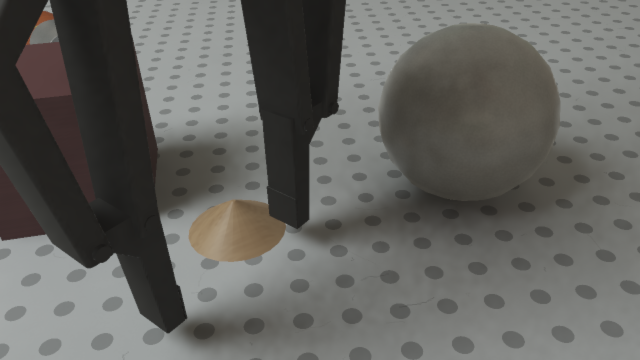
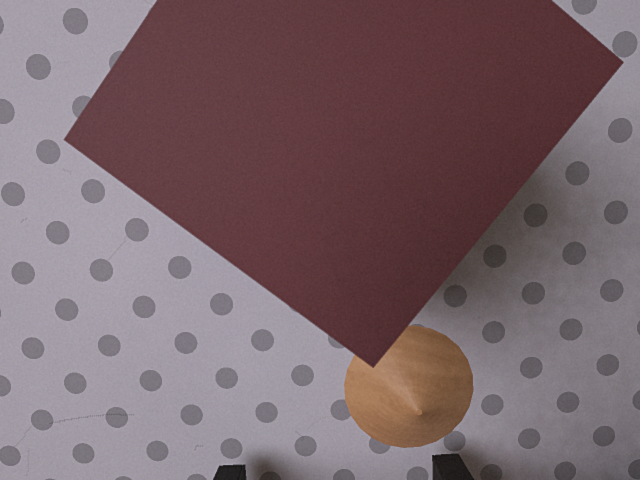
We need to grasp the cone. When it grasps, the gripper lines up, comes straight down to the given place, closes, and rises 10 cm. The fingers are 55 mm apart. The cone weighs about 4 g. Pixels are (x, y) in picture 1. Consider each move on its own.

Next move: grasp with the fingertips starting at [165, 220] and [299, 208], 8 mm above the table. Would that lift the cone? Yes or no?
No

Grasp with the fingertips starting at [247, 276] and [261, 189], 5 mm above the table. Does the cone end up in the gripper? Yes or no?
No
